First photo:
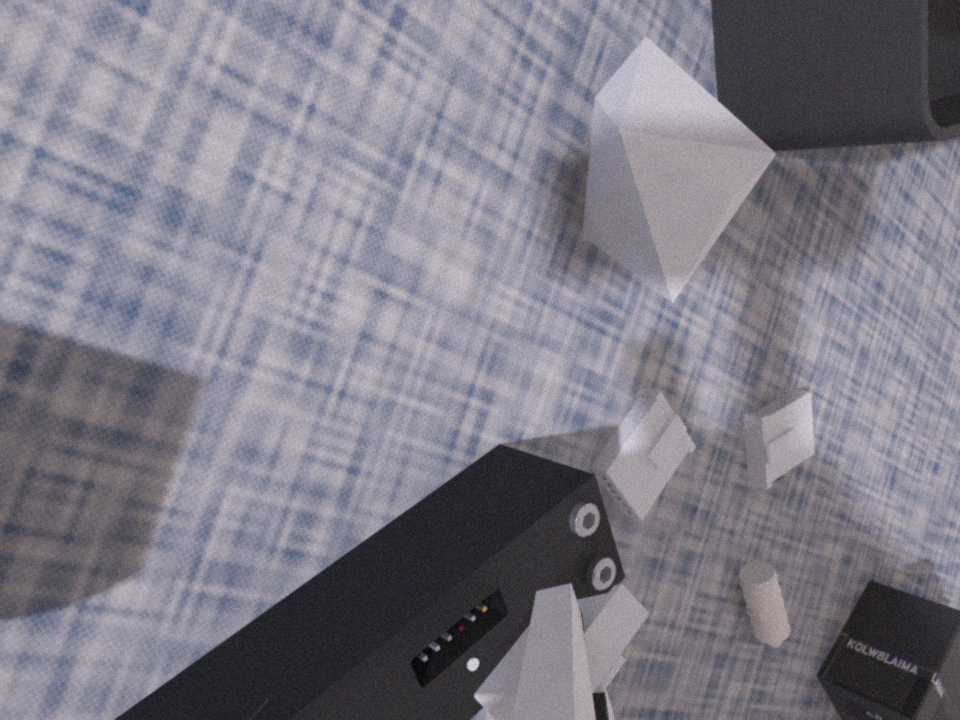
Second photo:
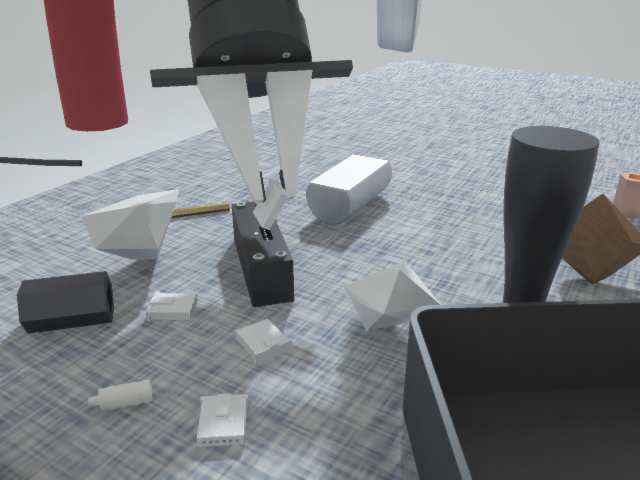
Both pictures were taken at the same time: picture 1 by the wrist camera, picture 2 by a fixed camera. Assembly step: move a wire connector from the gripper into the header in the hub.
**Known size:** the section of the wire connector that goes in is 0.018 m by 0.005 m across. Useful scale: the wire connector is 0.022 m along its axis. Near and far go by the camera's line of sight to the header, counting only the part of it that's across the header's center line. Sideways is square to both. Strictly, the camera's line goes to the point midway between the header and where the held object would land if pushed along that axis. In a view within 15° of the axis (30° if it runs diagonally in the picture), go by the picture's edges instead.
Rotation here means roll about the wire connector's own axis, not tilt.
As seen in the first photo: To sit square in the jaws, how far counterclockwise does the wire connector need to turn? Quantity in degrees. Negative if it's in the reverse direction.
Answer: -8.9
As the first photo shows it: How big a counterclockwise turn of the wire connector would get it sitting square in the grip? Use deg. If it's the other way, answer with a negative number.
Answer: -8.9
